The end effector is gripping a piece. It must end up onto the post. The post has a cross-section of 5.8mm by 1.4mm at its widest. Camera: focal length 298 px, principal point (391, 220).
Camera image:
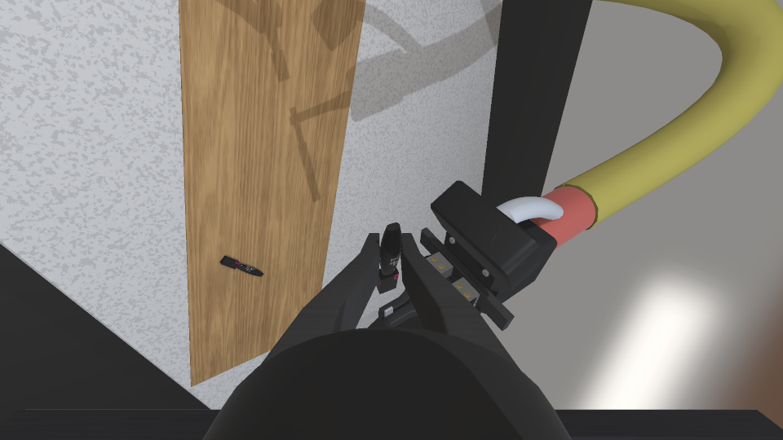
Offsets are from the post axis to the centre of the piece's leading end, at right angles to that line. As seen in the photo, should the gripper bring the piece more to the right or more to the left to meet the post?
It should bring it more to the right.

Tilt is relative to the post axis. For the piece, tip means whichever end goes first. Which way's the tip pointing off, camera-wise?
Away from the camera.

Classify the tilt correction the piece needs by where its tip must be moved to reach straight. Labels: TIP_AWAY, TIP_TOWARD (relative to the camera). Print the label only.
TIP_TOWARD

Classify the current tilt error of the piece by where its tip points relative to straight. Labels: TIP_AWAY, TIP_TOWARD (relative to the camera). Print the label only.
TIP_AWAY

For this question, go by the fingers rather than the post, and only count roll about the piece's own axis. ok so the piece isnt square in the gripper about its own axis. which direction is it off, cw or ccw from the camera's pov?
ccw

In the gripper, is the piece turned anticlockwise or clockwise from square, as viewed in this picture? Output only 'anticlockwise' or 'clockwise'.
anticlockwise

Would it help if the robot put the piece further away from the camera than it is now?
No

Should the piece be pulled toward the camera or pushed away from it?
pulled

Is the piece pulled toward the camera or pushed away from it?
pushed

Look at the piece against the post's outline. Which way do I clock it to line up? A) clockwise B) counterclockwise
B

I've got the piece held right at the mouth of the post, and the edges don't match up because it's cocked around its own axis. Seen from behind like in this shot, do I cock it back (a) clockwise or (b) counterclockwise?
b

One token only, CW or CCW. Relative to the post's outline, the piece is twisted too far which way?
CW

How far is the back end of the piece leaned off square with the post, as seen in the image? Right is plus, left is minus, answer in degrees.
3°

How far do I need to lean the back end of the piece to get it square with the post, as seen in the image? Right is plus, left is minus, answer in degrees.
-3°

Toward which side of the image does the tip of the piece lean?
Left
